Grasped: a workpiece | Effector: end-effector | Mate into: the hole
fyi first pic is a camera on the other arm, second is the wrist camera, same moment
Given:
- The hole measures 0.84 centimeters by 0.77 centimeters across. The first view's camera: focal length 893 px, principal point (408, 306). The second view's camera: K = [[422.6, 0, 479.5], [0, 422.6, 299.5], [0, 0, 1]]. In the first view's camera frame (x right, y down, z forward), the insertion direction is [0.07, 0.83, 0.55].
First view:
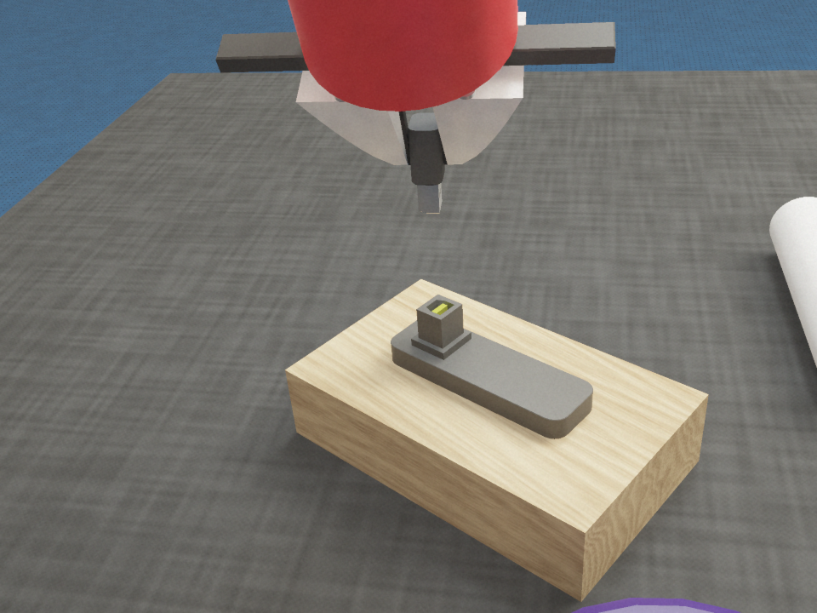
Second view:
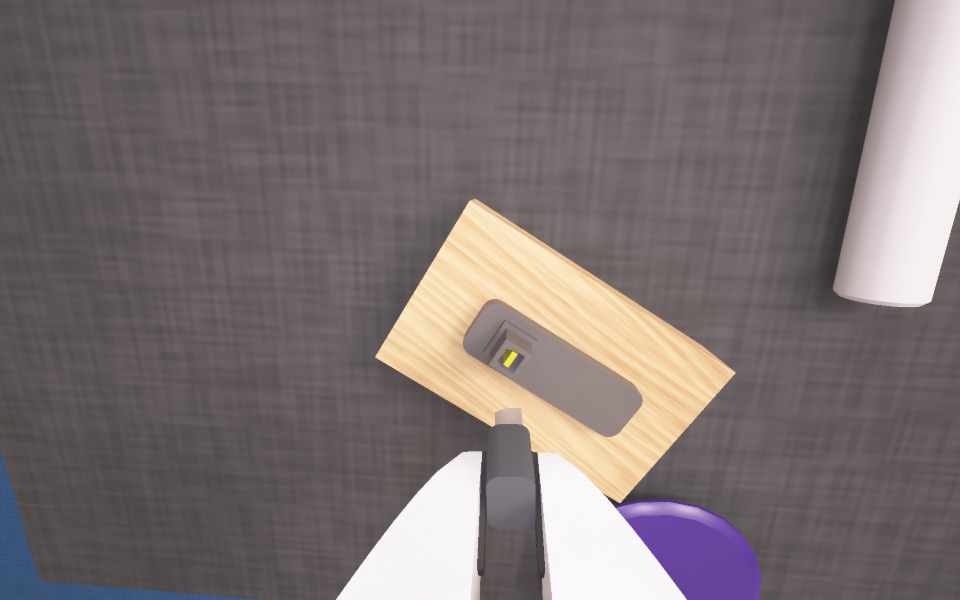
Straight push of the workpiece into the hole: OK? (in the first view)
No. Tilt the workpiece's back end 2° away from the camera, pivoting on its tip. Turn it 34° clockwise, as seen from its back end. Move the workpiece 1 mm right and 1 mm away from the camera. Then push it straight in.
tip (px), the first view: (430, 207)
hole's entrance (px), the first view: (439, 306)
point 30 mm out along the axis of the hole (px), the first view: (435, 235)
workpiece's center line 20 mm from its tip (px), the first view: (427, 154)
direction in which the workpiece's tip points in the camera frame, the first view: [0.06, 0.81, 0.58]
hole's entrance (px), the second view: (510, 360)
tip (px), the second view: (508, 420)
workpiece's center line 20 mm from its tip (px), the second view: (509, 467)
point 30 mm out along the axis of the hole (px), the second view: (511, 398)
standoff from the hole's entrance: 41 mm
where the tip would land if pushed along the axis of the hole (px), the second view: (507, 362)
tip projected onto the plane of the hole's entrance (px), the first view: (436, 307)

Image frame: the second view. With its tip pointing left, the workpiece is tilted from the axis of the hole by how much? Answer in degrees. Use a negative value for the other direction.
1
